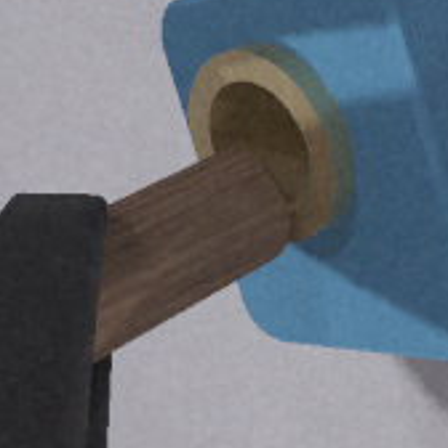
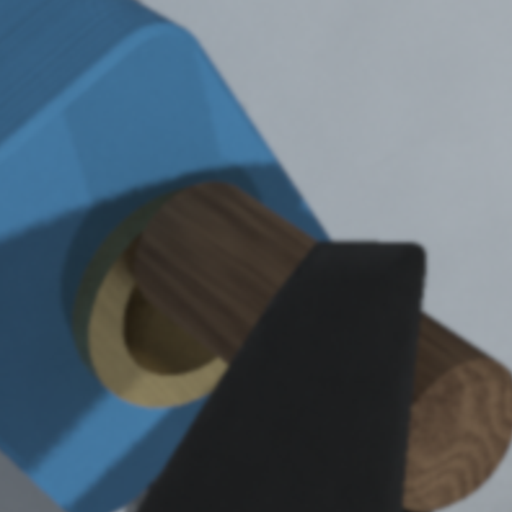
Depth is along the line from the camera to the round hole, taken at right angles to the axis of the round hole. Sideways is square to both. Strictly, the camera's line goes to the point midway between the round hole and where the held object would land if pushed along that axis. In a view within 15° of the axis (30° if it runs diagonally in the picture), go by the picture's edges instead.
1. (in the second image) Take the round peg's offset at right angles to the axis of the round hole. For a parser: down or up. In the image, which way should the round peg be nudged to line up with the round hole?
down
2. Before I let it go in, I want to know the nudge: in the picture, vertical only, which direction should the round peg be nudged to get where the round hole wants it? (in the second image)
Down
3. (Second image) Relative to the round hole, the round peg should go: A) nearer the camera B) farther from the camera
B
